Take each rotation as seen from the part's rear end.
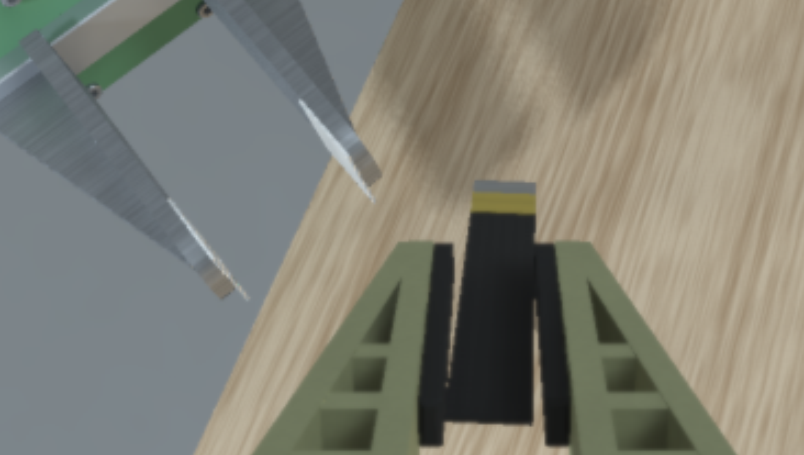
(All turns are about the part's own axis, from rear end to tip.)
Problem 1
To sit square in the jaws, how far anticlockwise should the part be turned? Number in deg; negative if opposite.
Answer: 1.8

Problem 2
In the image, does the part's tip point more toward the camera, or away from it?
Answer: Away
